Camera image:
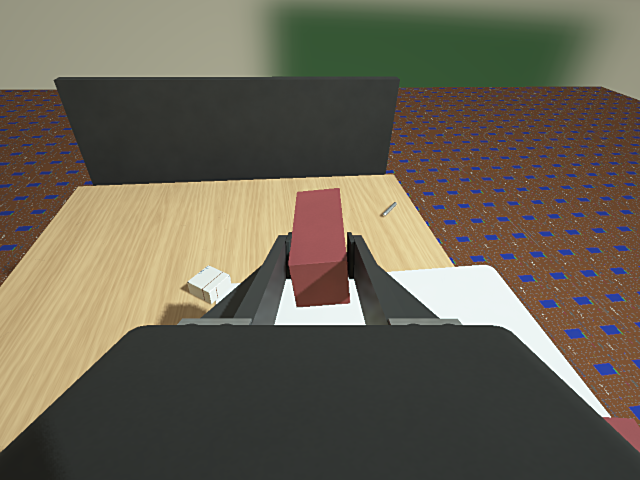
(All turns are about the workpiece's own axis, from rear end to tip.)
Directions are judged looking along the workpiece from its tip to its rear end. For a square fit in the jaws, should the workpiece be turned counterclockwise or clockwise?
Counterclockwise
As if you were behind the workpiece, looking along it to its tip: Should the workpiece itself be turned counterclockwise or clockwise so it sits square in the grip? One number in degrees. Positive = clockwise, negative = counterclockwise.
6
